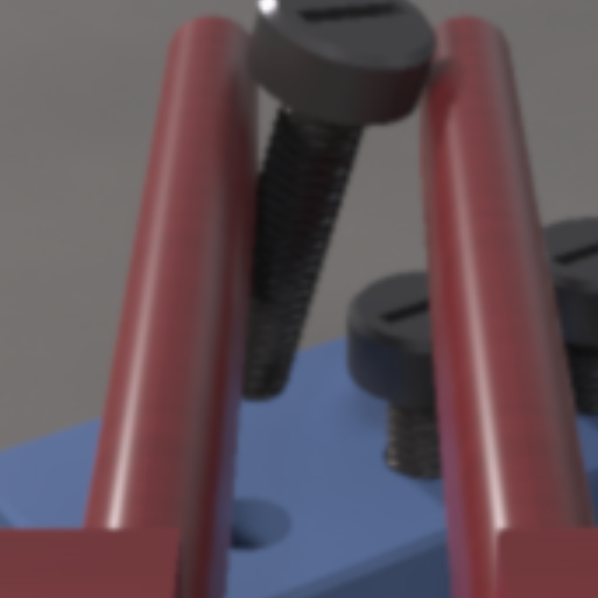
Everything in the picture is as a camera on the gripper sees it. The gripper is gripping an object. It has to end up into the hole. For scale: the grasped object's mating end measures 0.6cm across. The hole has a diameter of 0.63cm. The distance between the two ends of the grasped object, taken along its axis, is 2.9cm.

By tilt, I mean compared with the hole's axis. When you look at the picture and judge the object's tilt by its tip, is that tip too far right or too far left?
The tip is too far left.
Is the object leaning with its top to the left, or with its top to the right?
Top to the right
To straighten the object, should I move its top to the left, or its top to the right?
Top to the left
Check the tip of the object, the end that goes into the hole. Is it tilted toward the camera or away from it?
Away from it
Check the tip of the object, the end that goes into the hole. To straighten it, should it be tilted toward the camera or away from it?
Toward the camera
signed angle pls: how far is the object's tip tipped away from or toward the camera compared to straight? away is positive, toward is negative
+7°
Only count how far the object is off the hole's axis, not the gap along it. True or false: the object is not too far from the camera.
False
